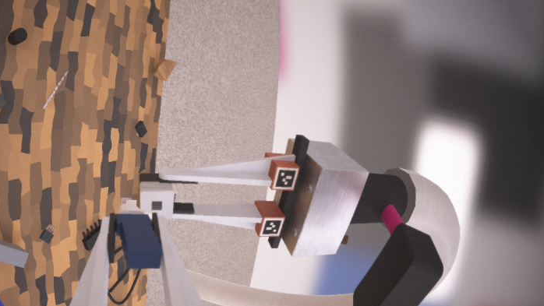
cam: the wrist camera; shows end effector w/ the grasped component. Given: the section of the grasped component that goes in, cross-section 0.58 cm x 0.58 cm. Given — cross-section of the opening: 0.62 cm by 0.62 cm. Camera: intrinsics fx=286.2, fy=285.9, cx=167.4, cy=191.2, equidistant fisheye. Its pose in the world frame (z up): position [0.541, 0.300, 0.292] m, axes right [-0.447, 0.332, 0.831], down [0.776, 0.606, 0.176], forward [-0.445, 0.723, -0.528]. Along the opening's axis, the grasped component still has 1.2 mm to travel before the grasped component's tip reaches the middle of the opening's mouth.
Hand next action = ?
Tilt the grasped component's rear end 8° left and 12° away from the camera, pivoting on its leading end. Turn it 6° counterclockwise, as seen from its rear end. Shift the grasped component 18.2 mm right and 4.4 mm away from the camera. Then slide it straight in.
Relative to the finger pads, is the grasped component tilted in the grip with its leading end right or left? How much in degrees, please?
7° left
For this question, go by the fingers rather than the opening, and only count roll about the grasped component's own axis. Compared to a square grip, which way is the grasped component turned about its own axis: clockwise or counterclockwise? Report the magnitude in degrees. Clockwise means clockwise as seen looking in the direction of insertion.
Hard to tell from this view: probably between 26° clockwise and 3° counterclockwise. A closer look or another angle would help.
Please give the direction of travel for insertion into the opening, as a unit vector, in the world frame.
[-0.72, 0.28, -0.63]
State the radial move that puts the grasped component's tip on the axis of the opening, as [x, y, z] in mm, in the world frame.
[-7.7, 10.5, 13.4]
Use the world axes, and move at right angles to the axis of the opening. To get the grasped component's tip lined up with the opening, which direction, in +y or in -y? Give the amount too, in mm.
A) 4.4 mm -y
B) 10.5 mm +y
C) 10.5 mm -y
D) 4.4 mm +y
B
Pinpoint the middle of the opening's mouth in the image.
[156, 205]
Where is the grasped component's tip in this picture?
[125, 202]
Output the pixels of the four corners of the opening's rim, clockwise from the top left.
[151, 201], [162, 201], [161, 210], [151, 210]
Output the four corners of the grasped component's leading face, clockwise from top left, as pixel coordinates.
[121, 197], [131, 197], [130, 207], [120, 207]
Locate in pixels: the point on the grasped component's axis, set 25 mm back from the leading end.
[131, 218]
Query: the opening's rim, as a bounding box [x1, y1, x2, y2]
[151, 201, 162, 210]
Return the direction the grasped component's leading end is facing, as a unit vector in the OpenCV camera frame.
[-0.24, -0.29, 0.92]
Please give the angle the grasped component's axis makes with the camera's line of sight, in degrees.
20
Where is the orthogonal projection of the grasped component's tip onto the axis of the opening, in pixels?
[157, 206]
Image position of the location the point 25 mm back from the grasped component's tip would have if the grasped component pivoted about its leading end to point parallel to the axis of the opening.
[125, 228]
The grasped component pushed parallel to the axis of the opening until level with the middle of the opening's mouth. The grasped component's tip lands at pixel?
[125, 201]
